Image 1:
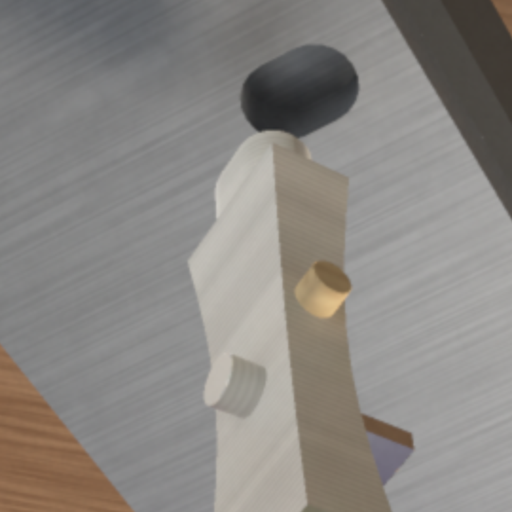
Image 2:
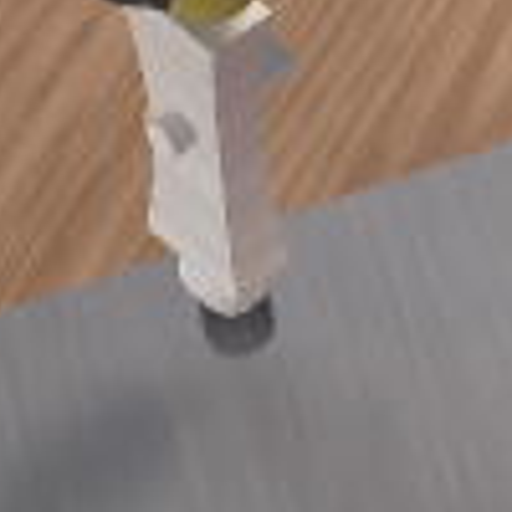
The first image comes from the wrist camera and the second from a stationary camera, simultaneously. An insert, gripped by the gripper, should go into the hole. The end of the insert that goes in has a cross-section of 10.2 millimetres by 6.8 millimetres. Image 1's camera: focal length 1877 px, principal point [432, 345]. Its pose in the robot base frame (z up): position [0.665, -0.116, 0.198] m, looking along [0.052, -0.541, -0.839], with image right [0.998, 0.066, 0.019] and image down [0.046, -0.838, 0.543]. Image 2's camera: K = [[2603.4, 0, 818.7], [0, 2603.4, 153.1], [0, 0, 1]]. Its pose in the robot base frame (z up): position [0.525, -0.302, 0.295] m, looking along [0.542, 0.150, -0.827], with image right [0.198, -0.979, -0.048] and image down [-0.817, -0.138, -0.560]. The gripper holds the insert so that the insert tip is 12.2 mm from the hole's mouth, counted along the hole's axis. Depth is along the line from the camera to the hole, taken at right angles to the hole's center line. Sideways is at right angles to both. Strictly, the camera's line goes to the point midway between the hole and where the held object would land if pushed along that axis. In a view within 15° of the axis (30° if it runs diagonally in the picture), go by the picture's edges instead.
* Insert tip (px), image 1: [263, 173]
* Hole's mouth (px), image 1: [299, 92]
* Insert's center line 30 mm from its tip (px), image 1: [283, 404]
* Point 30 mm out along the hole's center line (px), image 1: [284, 253]
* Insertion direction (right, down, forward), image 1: [-0.02, -0.54, 0.84]
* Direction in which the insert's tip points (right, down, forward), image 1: [-0.12, -0.66, 0.74]
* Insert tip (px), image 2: [222, 282]
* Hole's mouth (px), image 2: [236, 314]
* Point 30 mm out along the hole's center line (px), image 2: [171, 171]
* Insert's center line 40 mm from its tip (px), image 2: [198, 48]
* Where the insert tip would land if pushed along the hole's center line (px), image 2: [247, 337]
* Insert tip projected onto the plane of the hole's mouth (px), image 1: [270, 113]
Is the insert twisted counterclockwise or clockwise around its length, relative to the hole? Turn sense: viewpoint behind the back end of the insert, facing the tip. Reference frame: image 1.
Counterclockwise
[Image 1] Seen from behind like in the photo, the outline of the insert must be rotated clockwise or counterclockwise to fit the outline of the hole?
clockwise
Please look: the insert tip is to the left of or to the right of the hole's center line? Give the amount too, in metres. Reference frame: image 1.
Left, 0.0025 m
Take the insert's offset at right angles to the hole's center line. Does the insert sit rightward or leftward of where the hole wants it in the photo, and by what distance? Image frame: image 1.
Leftward, 2.5 mm
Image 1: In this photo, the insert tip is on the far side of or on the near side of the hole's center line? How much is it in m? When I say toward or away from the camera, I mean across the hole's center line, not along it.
Far side, 0.0024 m
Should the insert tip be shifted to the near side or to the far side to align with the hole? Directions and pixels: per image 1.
Near side
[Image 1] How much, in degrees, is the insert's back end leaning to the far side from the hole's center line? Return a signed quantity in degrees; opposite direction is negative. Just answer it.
+8
